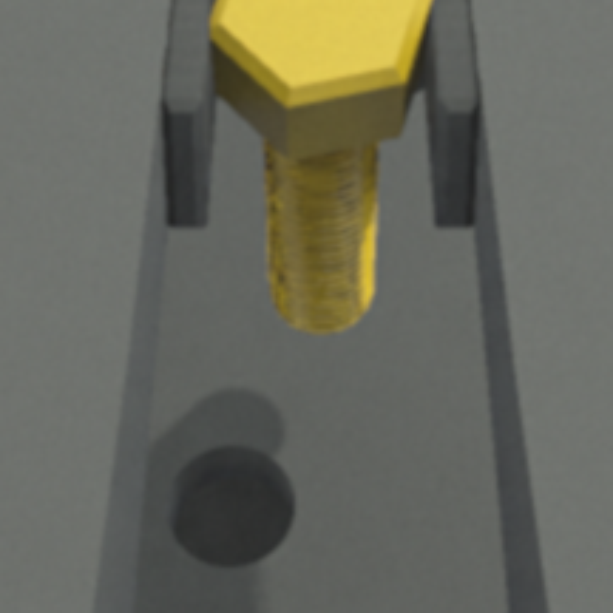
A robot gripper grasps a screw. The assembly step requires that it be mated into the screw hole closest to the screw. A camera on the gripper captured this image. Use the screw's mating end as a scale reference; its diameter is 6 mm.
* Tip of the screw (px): (320, 289)
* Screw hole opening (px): (231, 505)
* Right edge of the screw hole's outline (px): (295, 499)
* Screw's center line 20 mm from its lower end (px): (321, 115)
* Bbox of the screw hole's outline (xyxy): [166, 445, 295, 567]
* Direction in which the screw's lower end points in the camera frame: [0.00, 0.51, 0.86]
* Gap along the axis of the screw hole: 8.9 mm
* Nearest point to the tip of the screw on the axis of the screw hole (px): (221, 443)
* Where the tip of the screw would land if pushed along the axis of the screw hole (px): (324, 358)
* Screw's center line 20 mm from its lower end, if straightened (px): (311, 100)
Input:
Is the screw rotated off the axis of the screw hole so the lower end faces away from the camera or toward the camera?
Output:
Away
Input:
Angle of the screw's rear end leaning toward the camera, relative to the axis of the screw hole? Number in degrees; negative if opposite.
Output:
3
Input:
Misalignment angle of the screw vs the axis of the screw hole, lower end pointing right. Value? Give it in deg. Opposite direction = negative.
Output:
-1
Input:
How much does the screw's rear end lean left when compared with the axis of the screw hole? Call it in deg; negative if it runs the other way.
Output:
-1
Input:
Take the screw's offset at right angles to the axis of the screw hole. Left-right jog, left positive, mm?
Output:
6.3 mm
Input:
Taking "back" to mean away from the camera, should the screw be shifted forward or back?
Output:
forward
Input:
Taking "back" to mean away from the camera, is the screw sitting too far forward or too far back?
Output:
too far back
